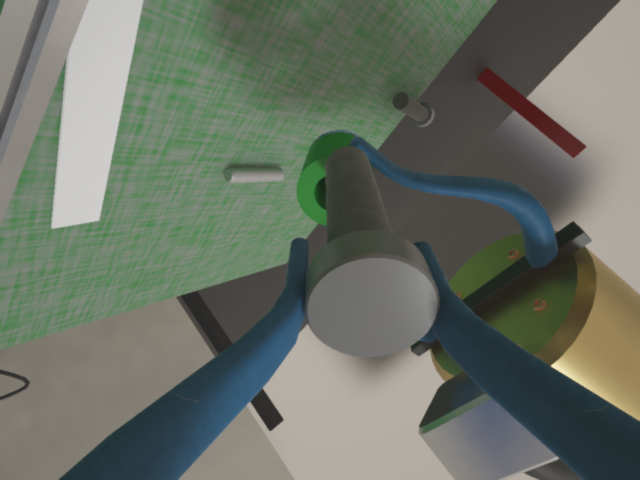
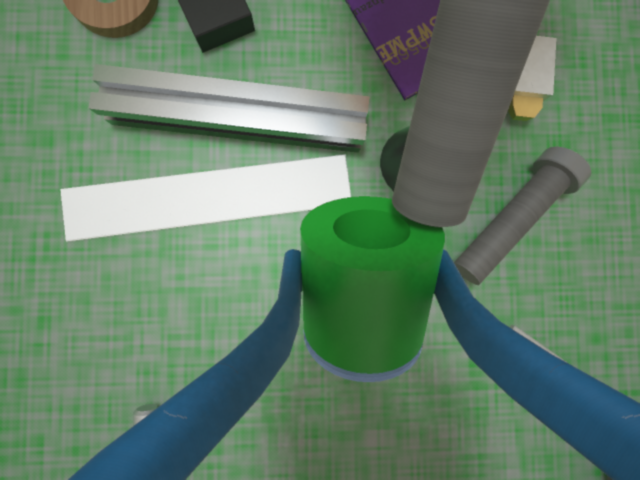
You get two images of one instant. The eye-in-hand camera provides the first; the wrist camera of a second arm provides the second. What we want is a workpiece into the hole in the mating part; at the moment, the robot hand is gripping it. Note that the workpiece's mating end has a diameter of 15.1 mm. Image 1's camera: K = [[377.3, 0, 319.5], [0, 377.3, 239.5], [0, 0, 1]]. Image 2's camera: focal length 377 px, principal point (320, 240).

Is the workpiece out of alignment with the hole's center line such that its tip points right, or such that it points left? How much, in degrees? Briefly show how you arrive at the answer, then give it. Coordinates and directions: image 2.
Tip at (428, 206)
30 mm back along its center line: (479, 42)
If it were straight, that would be at (458, 40)
The difference has a component of 21.7 px right
At about 6.61 px/mm, that's 21.7 / 6.61 = 3.3 mm
Its rear end leans asin(3.3 / 30) = 6° that way, so its tip points left
Final answer: Left, 6 degrees
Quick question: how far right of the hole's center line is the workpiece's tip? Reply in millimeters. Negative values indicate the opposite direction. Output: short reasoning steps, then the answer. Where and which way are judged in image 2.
Tip at (428, 206), hole at (371, 227)
Gap along the axis ≈ 3.0 mm
Pushed straight in, it lands at (426, 219)
Its miss has a component of 53.5 px right
Scale that way ≈ 5.01 px/mm
Offset = 53.5 / 5.01 = 10.7 mm
Final answer: 10.7
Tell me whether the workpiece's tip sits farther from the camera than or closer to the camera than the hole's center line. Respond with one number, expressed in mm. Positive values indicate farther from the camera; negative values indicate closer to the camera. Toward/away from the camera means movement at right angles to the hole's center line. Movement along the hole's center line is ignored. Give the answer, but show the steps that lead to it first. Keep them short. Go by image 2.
Image 2: tip at (428, 206), hole at (371, 227)
Image 1: tip at (347, 167), hole at (335, 194)
Let g be the gap along the axis, d the offset away from image 2's camera, and s the offset to the right in image 2
s ≈ 10.7 mm
In image 2 it looks 5.3 mm out along the axis: 0.86 g + 0.51 d - 0.04 s = 5.3
In image 1 it looks -9.3 mm out along the axis: 0.46 g - 0.62 d - 0.64 s = -9.3
Solving: g = 3.0 mm, d = 6.2 mm
Final answer: 6.2
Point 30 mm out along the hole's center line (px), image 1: (328, 239)
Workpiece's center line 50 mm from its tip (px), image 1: (360, 244)
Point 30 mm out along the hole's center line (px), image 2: (385, 63)
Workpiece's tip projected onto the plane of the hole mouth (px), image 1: (347, 164)
